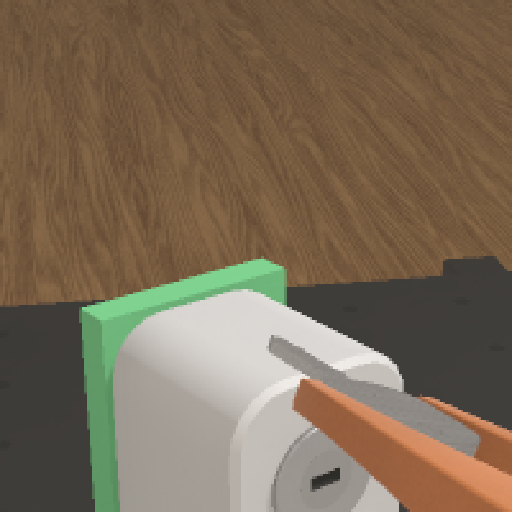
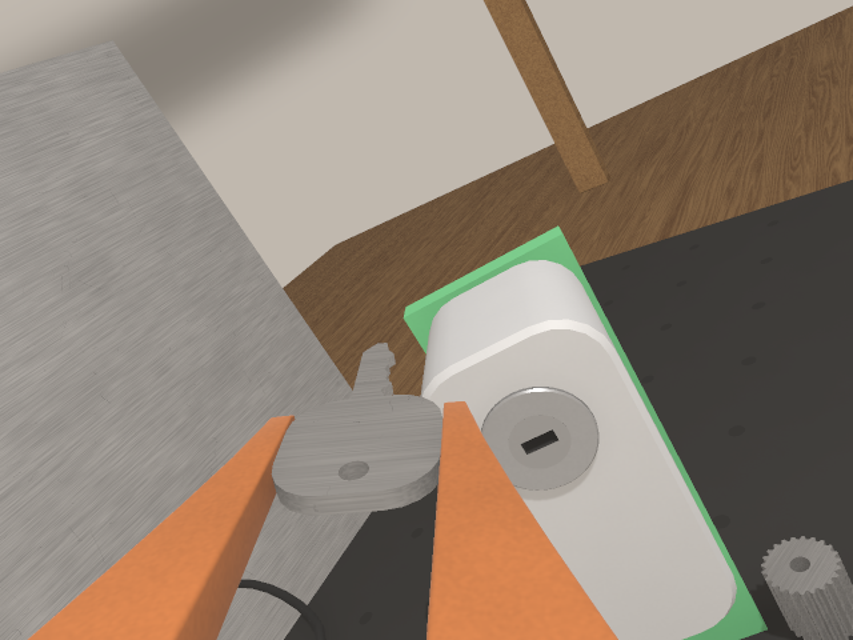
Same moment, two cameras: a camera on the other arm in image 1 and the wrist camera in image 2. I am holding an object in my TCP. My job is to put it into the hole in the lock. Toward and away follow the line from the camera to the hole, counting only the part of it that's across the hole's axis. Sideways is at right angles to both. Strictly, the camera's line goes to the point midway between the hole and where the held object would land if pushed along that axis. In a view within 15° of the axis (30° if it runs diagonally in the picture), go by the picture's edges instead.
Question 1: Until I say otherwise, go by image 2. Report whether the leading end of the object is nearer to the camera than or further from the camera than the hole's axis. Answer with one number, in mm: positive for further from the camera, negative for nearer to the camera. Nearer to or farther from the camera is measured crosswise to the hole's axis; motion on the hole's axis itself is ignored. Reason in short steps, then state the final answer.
Image 2: tip at (382, 348), hole at (539, 442)
Image 1: tip at (273, 341), hole at (326, 479)
Let g be the gap along the axis, d the offset away from image 2's camera, and s the offset to the right in image 2
s ≈ -29.6 mm
In image 2 it looks -21.0 mm out along the axis: 0.54 g + 0.83 d + 0.17 s = -21.0
In image 1 it looks -19.5 mm out along the axis: 0.74 g + 0.14 d + 0.65 s = -19.5
Solving: g = 3.7 mm, d = -21.7 mm
Answer: -21.7
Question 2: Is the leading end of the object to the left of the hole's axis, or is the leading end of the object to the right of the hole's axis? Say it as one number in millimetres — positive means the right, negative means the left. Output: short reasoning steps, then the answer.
Tip at (382, 348), hole at (539, 442)
Gap along the axis ≈ 4.0 mm
Pushed straight in, it lands at (385, 339)
Its miss has a component of 154.6 px to the left
Scale that way ≈ 5.23 px/mm
Offset = 154.6 / 5.23 = 29.6 mm
Answer: -29.6
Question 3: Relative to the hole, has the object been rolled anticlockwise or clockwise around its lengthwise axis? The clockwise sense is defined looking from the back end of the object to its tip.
Clockwise
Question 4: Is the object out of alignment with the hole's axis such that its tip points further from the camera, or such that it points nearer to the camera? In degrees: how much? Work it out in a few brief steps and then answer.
If it were straight, the object would be seen about 25° from end-on
It's seen about 27° from end-on
Its back end leans 27 - 25 = 2° further from the camera, so its tip points nearer to the camera
Answer: Nearer, 2 degrees
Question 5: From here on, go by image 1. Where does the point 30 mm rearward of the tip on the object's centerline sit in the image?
(392, 415)
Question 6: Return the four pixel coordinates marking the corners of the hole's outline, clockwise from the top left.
(311, 478), (340, 467), (340, 480), (311, 491)
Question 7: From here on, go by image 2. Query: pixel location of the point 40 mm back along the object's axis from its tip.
(353, 490)
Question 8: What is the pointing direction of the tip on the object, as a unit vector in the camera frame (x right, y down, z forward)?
[0.03, -0.41, 0.91]
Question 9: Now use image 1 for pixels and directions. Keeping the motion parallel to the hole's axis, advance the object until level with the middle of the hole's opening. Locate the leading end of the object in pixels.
(259, 334)
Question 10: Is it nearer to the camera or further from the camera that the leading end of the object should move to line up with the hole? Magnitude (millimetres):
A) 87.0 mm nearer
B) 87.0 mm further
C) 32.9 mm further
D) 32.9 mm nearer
C
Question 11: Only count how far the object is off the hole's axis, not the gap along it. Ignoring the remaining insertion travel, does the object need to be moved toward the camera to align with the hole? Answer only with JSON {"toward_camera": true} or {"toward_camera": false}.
{"toward_camera": false}
